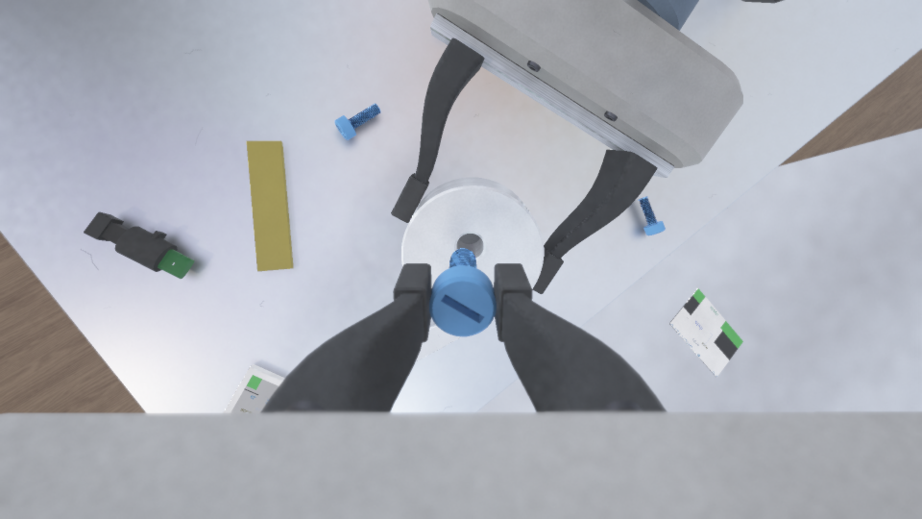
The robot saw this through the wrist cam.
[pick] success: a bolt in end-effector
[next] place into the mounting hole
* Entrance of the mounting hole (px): [470, 247]
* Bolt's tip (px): [463, 260]
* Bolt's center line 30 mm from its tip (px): [462, 294]
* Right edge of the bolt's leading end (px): [475, 259]
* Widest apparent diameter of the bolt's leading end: 26 px
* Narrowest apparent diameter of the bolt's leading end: 24 px
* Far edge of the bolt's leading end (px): [463, 272]
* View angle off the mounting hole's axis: 19°
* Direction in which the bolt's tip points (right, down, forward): [0.01, -0.35, 0.94]
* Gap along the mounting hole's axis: 15.8 mm
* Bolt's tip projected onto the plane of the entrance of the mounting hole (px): [462, 246]
